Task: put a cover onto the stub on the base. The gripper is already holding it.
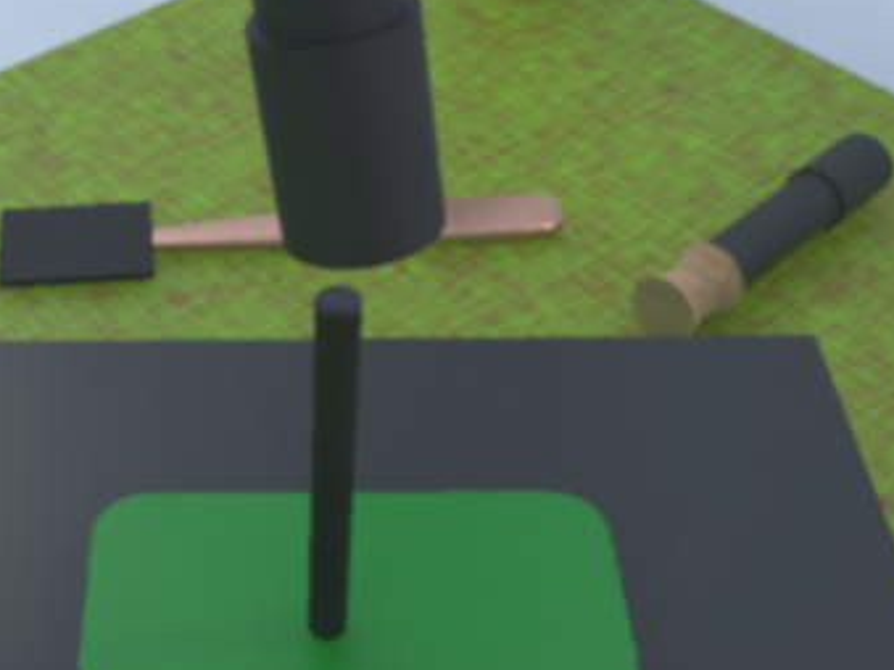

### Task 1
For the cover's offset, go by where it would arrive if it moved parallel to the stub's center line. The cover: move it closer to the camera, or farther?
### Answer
Farther

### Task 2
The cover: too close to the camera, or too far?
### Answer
Too close

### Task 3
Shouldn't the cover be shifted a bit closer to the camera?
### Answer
No

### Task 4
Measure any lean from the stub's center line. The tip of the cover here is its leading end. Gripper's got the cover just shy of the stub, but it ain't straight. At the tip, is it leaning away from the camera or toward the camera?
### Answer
Toward

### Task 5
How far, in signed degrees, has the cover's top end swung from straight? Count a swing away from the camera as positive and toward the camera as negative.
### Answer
+10°

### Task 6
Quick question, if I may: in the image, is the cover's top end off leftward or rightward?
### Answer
It is off 10° leftward.

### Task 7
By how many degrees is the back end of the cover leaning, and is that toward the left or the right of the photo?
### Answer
10°, toward the left.

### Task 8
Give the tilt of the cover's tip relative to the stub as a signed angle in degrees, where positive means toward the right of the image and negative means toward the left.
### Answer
+10°

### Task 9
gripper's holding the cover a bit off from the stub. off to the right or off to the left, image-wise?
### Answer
to the right

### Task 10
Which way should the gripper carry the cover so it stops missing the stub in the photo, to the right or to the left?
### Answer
It should carry it to the left.
